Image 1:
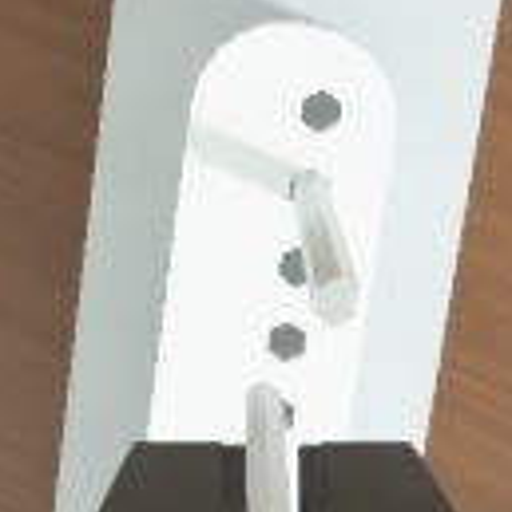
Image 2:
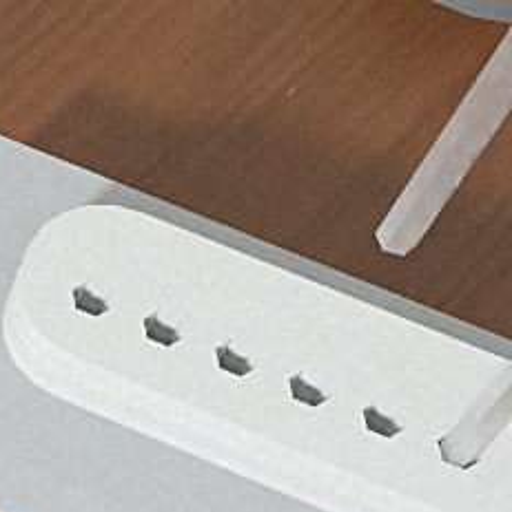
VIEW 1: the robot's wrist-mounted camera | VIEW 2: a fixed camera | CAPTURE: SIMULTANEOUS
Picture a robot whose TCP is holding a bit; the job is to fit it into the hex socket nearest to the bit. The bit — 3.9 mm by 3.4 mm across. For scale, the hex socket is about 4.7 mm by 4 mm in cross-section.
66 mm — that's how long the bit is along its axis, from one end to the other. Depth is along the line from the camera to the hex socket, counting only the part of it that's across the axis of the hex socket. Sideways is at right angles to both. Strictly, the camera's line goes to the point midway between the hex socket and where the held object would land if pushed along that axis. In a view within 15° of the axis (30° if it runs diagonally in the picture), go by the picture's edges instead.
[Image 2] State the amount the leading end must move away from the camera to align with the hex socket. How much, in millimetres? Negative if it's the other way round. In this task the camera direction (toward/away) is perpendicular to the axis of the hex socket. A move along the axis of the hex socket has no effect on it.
-2.4

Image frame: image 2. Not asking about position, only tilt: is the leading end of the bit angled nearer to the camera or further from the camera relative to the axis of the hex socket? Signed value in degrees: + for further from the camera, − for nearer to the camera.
0.0

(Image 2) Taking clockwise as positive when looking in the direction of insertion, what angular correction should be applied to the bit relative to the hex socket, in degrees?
7.9°

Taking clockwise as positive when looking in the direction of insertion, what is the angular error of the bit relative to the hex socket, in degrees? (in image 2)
-7.9°
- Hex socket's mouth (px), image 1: [286, 342]
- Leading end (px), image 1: [263, 398]
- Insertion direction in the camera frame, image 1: [0.00, -0.28, 0.96]
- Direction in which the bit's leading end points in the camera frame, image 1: [0.00, -0.28, 0.96]
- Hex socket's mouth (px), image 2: [309, 388]
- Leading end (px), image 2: [394, 240]
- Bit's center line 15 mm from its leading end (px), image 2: [460, 143]
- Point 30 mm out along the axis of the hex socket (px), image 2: [424, 221]
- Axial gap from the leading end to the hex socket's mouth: 23.2 mm
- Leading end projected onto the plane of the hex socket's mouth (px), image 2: [309, 366]
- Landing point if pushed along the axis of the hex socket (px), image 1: [261, 346]
